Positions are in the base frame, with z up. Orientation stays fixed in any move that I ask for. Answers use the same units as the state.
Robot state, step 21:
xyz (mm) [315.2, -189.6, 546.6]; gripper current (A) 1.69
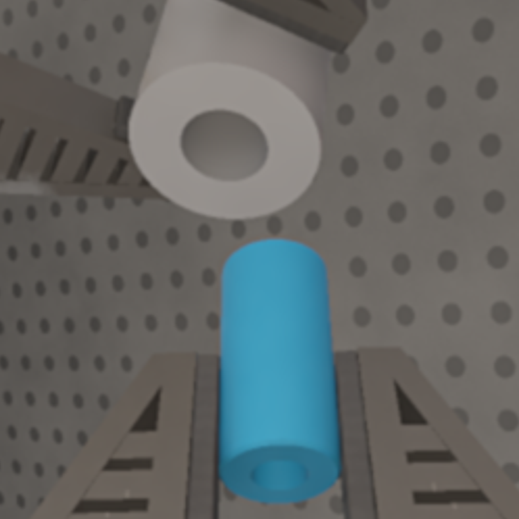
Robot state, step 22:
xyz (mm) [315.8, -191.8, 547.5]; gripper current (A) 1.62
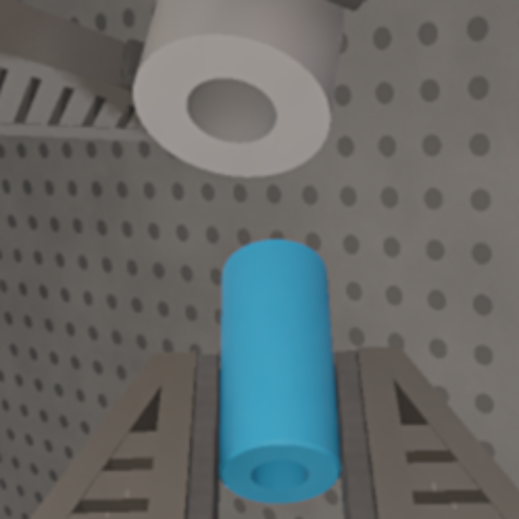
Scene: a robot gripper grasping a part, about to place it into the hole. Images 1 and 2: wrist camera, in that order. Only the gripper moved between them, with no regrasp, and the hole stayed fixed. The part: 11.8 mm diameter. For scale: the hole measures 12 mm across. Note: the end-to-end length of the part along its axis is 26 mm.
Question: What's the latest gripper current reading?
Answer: 1.62 A
